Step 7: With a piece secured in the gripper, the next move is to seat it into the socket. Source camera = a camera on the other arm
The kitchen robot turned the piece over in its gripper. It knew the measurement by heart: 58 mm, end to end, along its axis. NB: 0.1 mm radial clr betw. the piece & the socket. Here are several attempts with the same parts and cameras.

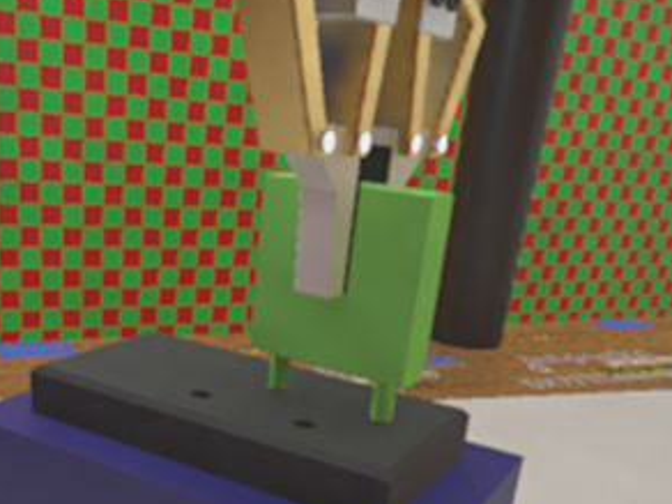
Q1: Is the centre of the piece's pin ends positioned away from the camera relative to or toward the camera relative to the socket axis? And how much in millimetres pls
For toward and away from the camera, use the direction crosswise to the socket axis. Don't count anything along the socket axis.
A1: away, 6.7 mm

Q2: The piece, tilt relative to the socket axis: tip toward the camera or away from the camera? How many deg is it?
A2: 0°

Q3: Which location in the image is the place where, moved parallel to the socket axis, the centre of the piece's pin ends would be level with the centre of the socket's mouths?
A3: (326, 407)

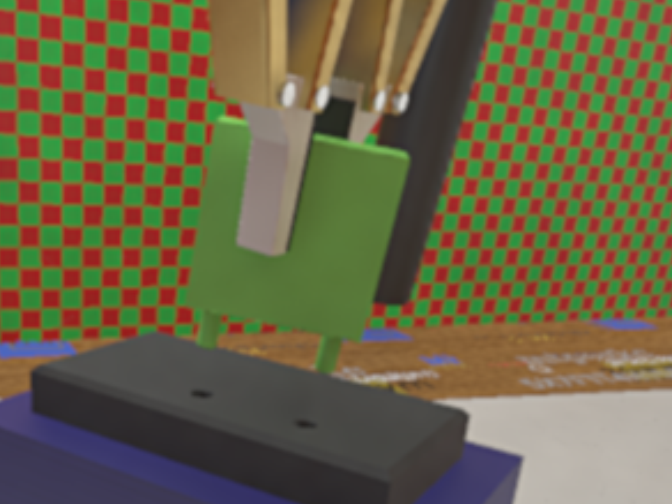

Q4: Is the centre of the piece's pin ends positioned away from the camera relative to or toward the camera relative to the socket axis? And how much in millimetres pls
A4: away, 8.0 mm

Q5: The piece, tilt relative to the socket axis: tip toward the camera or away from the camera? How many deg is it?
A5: away, 4°

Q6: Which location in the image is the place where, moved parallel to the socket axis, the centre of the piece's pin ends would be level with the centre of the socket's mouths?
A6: (261, 399)

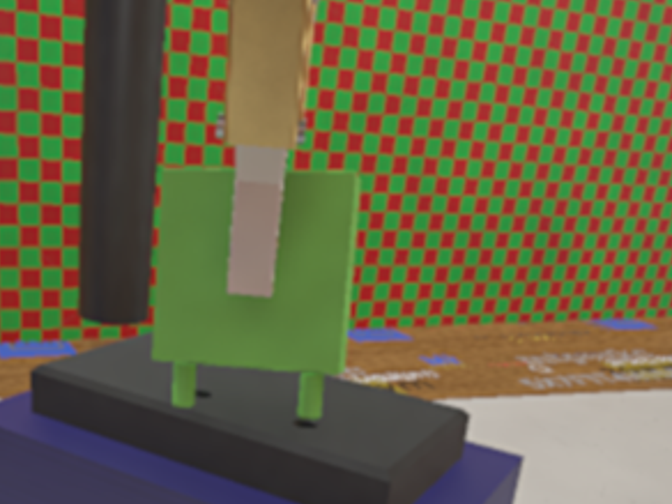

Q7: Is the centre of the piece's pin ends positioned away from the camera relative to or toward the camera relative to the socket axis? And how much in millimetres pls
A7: toward, 13.4 mm

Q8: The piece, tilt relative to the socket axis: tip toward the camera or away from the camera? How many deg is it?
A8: toward, 14°

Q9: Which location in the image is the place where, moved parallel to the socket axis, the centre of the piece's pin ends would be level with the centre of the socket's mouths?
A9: (243, 425)

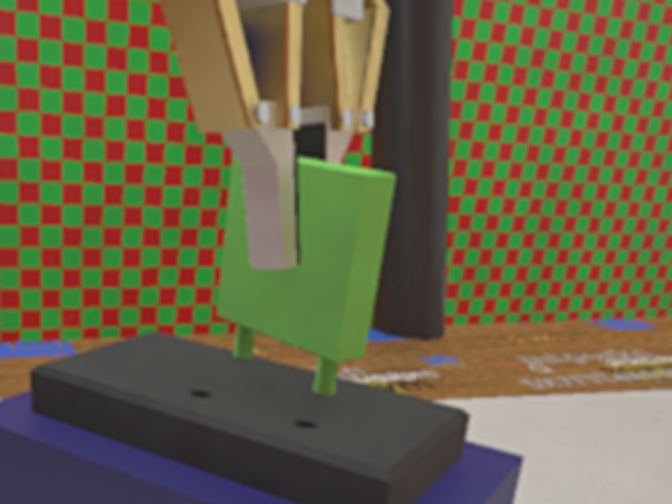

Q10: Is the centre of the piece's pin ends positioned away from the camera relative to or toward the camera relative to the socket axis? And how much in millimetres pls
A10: away, 16.3 mm

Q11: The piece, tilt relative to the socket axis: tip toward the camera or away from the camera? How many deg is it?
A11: away, 1°

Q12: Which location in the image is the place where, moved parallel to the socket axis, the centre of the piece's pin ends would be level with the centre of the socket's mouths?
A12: (279, 391)

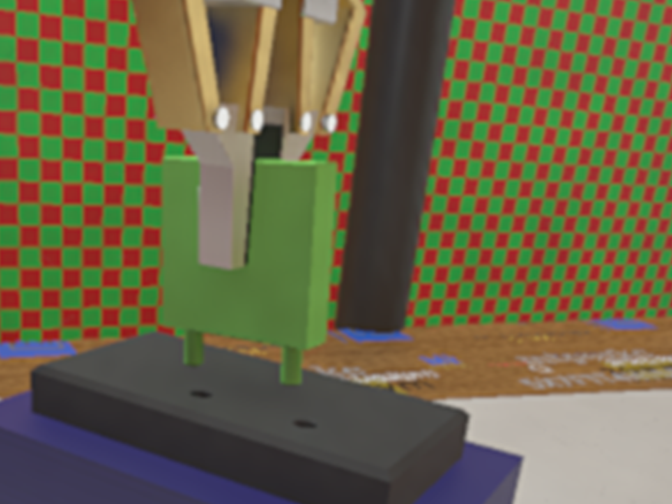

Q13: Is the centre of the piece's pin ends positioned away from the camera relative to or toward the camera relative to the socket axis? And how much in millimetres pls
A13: away, 16.8 mm

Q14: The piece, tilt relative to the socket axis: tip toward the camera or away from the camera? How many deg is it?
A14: toward, 2°

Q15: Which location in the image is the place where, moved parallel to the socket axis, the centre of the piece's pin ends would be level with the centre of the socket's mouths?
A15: (239, 386)

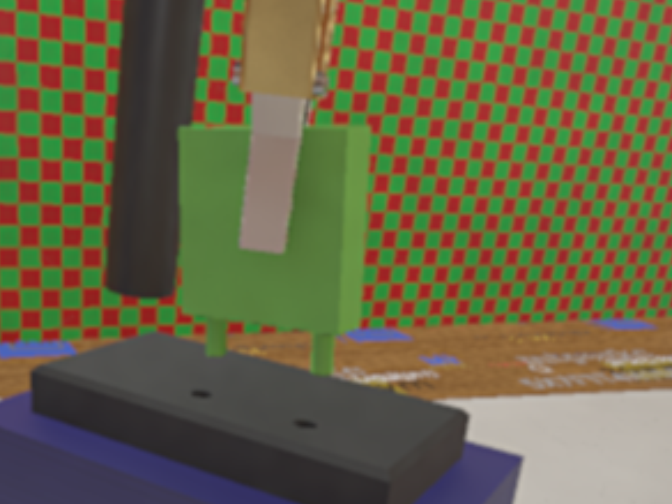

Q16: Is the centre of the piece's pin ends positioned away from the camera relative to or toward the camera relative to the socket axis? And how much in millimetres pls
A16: toward, 1.1 mm

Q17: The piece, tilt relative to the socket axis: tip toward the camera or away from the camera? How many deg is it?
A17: toward, 2°

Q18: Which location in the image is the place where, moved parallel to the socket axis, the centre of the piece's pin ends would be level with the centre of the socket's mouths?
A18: (262, 410)

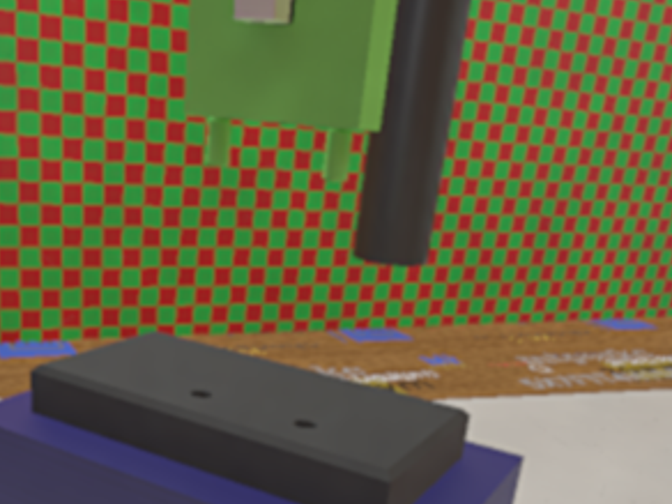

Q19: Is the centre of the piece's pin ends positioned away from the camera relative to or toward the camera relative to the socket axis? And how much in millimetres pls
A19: 0.0 mm

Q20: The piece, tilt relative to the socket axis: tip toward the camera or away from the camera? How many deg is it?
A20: 0°

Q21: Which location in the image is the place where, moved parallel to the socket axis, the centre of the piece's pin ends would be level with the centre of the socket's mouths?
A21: (251, 408)

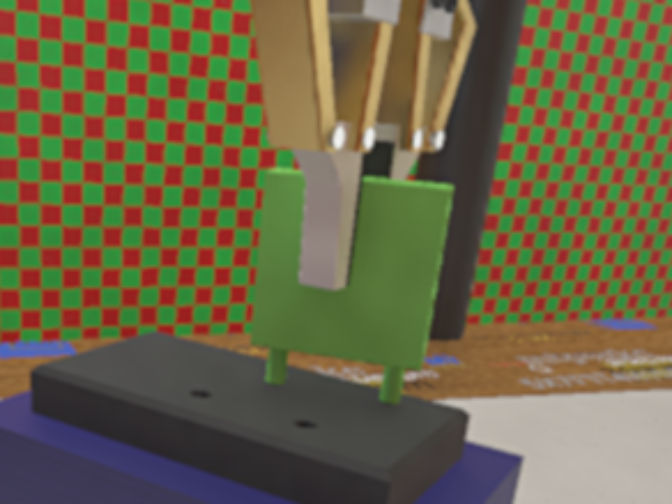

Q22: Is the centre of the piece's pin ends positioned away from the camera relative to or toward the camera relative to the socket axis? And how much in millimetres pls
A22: away, 15.0 mm

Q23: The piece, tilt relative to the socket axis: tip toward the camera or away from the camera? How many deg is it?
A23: 0°

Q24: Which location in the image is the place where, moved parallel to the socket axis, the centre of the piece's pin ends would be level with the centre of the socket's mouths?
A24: (330, 398)
